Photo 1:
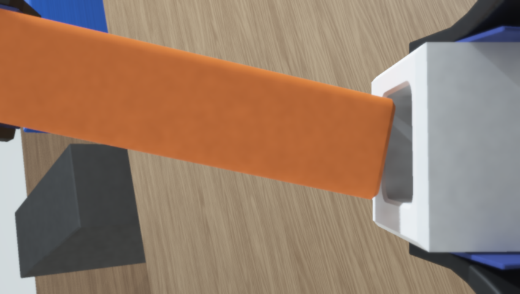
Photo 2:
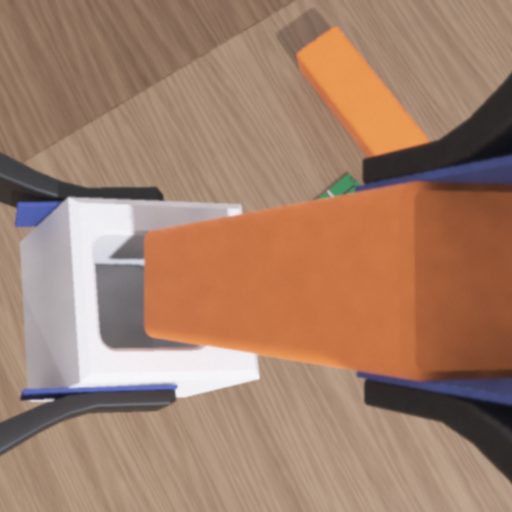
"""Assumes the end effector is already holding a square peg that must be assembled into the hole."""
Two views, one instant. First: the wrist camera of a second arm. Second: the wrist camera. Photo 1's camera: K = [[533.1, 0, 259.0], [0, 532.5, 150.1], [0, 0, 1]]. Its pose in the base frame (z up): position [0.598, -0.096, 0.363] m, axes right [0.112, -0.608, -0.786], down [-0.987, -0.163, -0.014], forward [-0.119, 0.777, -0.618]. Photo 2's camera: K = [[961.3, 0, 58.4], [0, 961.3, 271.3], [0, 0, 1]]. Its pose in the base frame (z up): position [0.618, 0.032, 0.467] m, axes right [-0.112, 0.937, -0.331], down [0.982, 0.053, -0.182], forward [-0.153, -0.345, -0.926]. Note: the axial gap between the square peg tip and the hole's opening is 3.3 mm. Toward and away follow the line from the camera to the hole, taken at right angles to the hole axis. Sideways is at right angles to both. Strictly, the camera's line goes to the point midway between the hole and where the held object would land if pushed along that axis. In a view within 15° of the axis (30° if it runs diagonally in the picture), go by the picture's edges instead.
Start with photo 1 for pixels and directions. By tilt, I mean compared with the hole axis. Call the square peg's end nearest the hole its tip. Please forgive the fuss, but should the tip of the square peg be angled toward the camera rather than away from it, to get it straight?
Yes
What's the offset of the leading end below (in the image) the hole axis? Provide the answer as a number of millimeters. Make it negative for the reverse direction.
1.0
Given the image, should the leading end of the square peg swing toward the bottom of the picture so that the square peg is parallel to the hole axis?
No
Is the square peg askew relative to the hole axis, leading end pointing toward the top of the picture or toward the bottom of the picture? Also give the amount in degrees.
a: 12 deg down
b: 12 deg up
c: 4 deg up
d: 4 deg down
a
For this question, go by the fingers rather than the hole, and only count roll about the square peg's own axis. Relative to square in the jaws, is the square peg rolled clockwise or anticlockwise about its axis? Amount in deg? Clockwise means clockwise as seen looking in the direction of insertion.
0 deg
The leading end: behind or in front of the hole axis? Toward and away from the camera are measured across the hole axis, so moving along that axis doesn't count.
Behind
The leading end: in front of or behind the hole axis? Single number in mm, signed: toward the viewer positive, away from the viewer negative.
-8.5
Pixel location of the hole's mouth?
(395, 146)
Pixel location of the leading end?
(372, 150)
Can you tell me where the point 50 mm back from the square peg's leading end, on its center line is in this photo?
(167, 105)
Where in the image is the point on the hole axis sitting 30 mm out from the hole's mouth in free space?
(262, 146)
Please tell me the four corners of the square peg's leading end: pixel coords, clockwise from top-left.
(367, 112), (396, 104), (378, 195), (351, 190)
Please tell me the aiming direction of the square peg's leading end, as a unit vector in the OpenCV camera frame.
[0.97, 0.21, 0.11]
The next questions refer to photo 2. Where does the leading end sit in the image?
(193, 283)
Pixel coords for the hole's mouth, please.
(151, 290)
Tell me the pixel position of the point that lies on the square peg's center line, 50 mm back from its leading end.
(298, 282)
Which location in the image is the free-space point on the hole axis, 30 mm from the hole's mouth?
(215, 257)
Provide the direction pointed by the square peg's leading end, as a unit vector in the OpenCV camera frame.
[-0.22, 0.02, 0.98]
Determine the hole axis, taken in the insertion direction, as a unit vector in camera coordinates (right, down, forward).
[-0.31, 0.23, 0.92]
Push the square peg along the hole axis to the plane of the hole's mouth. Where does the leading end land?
(186, 286)
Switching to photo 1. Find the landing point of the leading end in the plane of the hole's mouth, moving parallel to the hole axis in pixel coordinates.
(385, 150)
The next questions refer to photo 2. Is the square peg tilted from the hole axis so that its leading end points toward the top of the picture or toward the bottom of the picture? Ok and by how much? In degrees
Up, 9 deg
